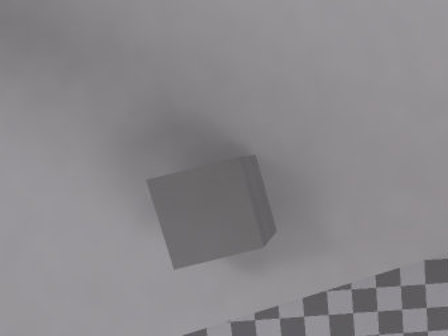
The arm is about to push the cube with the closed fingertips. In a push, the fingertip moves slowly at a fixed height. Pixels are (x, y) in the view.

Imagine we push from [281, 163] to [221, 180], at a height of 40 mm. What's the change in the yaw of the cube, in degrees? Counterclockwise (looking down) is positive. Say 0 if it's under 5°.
22
